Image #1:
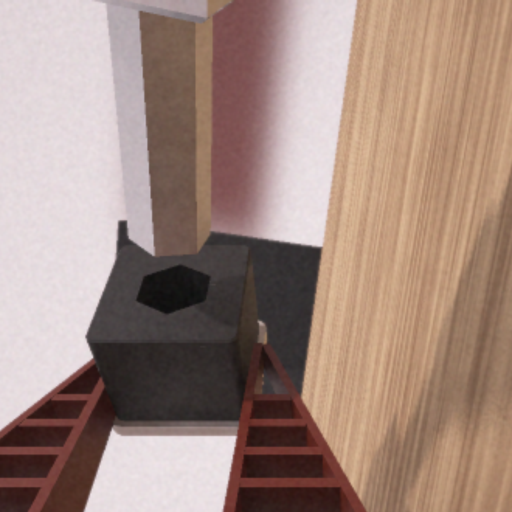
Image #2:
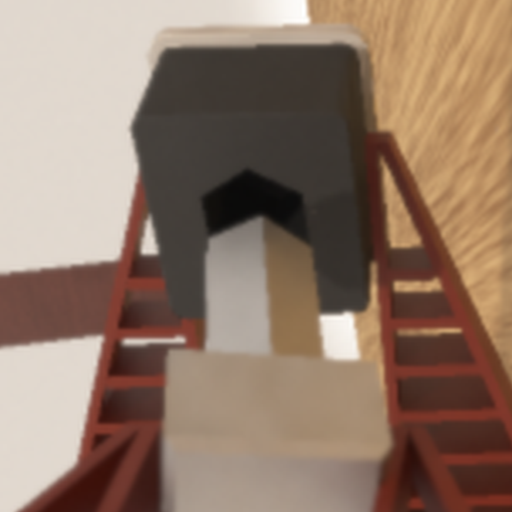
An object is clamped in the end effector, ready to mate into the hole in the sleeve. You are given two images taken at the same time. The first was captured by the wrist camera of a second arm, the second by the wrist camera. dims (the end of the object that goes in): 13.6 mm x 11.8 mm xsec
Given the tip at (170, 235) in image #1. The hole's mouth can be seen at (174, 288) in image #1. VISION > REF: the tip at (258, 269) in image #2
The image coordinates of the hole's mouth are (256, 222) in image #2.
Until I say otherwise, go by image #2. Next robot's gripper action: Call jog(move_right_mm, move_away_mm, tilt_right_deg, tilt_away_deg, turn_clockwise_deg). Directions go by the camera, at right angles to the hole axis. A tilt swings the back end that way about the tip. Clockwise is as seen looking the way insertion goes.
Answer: jog(-1.5, 0.3, -6, 6, -11)
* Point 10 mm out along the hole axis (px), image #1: (163, 242)
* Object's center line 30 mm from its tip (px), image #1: (162, 43)
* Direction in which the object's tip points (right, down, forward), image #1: [-0.14, 0.72, 0.68]
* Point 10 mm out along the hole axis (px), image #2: (247, 262)
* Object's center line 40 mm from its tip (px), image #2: (269, 459)
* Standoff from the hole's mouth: 11.5 mm
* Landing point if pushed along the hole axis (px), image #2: (268, 223)
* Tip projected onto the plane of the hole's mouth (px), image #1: (182, 288)
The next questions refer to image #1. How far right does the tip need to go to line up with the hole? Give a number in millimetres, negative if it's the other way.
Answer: -1.4
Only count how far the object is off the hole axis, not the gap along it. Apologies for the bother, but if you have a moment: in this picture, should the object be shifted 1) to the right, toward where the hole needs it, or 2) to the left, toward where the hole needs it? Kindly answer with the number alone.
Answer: 2
